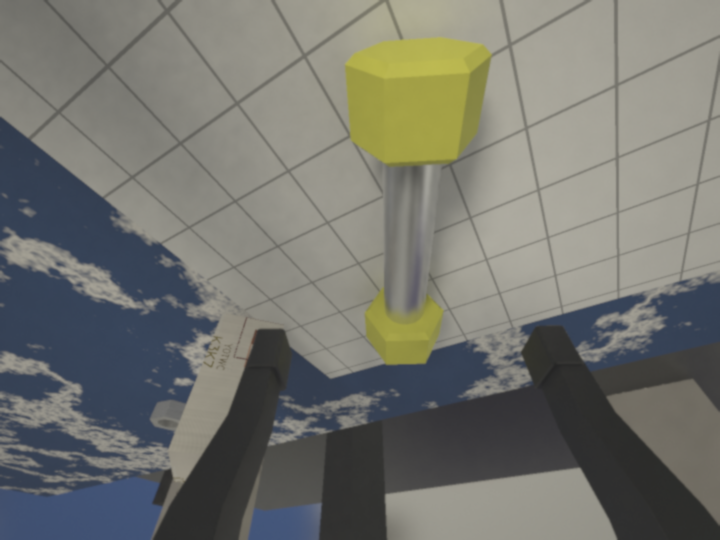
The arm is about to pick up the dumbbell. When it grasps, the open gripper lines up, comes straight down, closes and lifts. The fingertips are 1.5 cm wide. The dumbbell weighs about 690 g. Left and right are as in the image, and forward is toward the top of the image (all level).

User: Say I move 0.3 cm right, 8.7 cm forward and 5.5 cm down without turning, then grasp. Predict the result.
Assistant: It slips out as the fingers close.

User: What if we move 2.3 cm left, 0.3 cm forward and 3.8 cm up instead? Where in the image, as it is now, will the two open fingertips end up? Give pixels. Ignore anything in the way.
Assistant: [184, 448] and [496, 447]

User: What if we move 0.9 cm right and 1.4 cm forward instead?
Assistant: [307, 319] and [566, 316]

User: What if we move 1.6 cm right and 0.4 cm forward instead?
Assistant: [330, 336] and [574, 333]

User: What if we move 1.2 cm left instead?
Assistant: [257, 341] and [495, 338]
